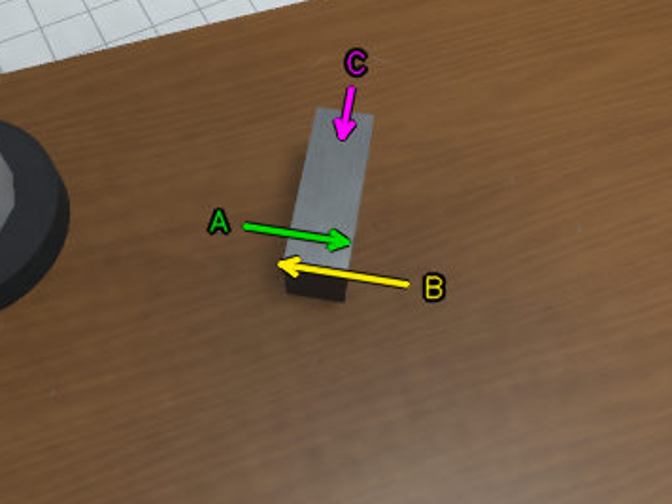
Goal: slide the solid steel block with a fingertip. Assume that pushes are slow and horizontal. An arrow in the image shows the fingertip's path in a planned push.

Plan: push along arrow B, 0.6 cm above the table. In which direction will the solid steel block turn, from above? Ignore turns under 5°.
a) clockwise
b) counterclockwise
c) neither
a
